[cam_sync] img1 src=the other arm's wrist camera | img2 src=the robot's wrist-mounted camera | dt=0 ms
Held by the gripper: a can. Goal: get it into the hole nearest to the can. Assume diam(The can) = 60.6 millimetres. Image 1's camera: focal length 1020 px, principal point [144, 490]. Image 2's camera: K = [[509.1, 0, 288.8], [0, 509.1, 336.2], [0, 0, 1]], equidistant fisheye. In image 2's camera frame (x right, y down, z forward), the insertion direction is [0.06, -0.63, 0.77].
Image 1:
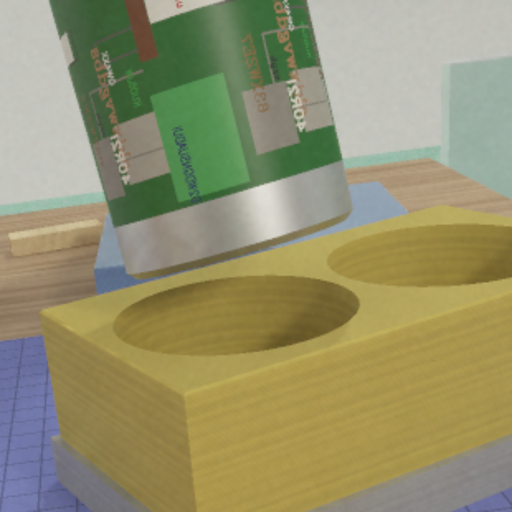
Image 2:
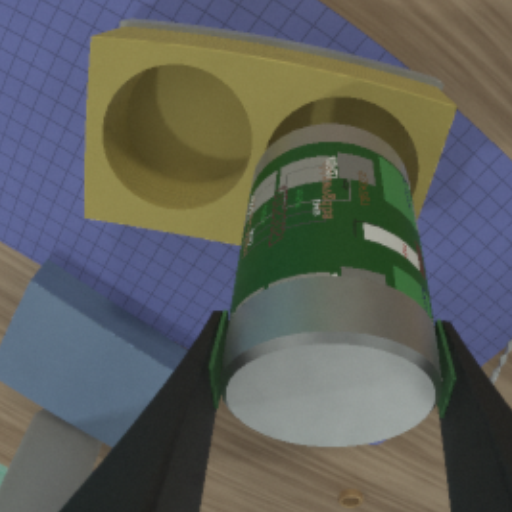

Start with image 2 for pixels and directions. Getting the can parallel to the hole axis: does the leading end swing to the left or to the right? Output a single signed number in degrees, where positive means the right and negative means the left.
-1

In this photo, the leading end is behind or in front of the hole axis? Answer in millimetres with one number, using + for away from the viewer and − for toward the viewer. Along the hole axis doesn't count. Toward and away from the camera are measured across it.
0

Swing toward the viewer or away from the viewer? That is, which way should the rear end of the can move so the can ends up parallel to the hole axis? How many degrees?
toward, 15°

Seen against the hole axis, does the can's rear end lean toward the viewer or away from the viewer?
away
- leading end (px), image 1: [240, 248]
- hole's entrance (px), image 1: [234, 311]
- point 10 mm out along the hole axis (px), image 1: [231, 274]
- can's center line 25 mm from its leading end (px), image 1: [215, 151]
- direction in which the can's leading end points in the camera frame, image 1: [0.28, 0.93, 0.26]
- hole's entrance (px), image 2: [341, 172]
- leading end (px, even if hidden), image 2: [330, 188]
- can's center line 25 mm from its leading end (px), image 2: [330, 230]
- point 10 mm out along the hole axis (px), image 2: [341, 181]
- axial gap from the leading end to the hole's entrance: 16 mm
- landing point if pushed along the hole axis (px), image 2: [329, 173]
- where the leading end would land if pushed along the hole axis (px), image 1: [244, 306]
